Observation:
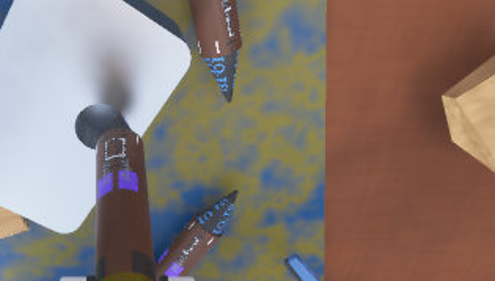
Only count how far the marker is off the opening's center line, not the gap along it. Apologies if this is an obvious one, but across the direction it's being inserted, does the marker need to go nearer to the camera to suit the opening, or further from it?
further
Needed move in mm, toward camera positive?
-5.2 mm
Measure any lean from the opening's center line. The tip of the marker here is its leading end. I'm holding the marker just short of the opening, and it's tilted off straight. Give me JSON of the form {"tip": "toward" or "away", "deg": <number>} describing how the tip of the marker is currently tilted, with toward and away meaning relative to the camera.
{"tip": "toward", "deg": 9.0}
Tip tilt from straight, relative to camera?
9.0° toward the camera.
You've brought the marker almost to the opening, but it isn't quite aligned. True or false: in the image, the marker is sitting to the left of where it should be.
False
